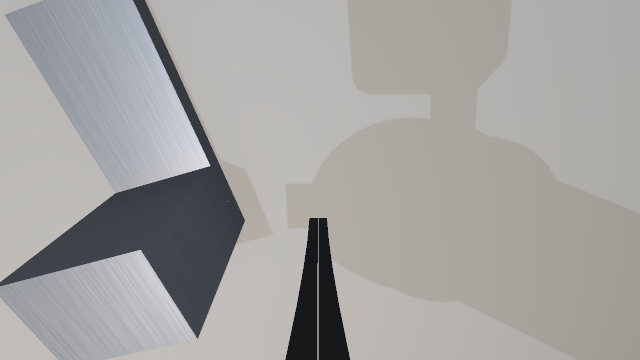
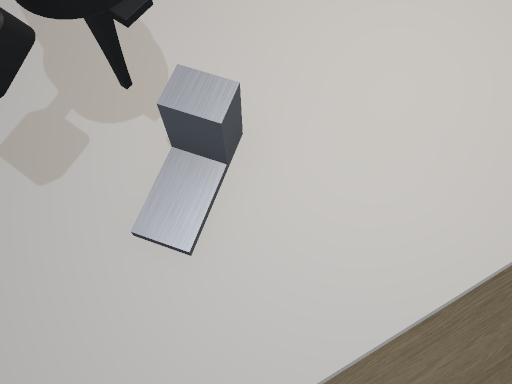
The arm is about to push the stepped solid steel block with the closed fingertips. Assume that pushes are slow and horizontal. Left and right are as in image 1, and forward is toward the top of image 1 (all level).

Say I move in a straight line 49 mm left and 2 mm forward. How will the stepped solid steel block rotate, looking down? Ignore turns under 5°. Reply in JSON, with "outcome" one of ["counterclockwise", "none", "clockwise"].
{"outcome": "none"}

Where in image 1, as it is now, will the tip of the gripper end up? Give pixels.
[177, 219]

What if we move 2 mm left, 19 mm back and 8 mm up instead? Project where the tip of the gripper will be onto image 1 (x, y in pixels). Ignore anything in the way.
[311, 282]

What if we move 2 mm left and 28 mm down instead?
[314, 189]

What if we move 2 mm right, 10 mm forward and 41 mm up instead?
[327, 285]

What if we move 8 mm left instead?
[295, 223]
